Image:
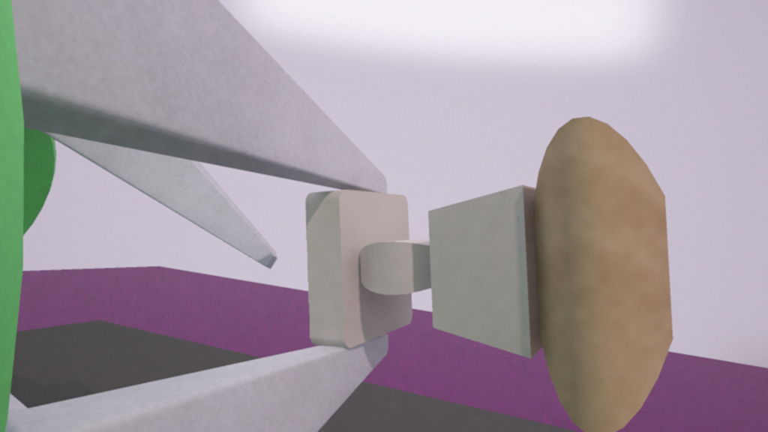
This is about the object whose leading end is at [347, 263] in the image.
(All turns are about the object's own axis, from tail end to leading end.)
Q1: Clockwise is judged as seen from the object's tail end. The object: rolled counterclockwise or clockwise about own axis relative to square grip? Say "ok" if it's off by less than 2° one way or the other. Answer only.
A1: counterclockwise

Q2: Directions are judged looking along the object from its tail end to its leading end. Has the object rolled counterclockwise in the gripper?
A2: yes

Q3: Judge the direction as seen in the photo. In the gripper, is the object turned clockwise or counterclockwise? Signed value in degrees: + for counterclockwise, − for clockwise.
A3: +4
